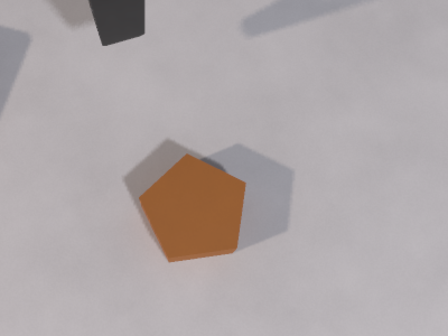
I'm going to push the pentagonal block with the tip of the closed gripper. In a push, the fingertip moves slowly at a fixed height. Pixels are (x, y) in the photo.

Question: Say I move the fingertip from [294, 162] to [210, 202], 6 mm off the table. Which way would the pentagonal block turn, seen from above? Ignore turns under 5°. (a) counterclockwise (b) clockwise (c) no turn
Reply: c
